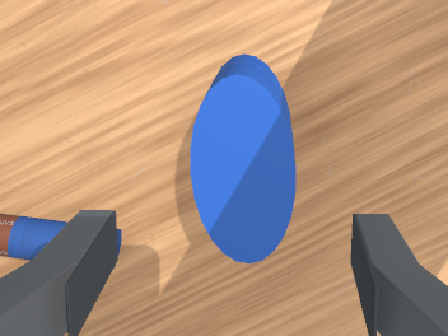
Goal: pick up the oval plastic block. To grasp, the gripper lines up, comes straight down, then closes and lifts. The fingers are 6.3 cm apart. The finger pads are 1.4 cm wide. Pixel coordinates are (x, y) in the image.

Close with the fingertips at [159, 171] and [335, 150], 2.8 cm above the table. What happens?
It's held firmly, and lifts cleanly.
